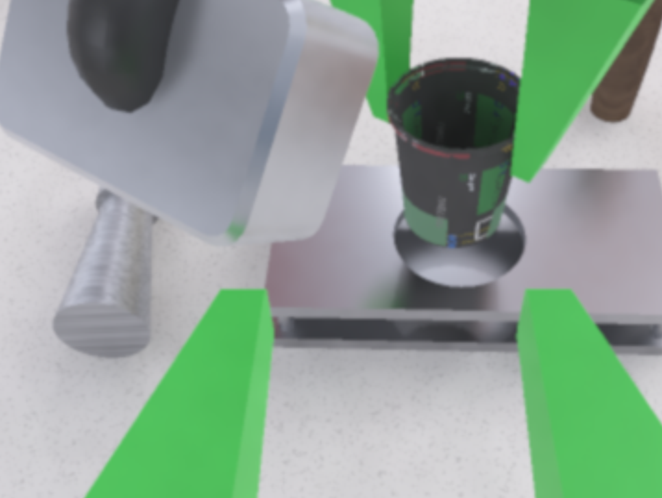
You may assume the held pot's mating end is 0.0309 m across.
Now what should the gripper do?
It's lined up and straight, so guide it straight in.

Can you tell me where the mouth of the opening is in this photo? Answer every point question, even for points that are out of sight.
[459, 235]

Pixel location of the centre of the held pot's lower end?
[452, 211]

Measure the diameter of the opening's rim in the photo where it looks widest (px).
133 px

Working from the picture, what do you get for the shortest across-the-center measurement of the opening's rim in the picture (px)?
97 px

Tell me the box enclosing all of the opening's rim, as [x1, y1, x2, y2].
[393, 188, 525, 286]

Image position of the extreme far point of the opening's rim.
[463, 188]

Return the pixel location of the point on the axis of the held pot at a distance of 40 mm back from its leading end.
[460, 109]

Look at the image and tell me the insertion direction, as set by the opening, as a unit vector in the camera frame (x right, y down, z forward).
[0.01, 0.59, 0.80]

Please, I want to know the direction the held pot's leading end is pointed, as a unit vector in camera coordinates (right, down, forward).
[0.01, 0.60, 0.80]

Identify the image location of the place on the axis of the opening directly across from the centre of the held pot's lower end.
[462, 207]

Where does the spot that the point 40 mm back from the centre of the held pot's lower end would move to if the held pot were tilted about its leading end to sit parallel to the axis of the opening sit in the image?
[461, 109]

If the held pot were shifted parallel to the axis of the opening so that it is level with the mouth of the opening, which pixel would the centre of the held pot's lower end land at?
[450, 239]
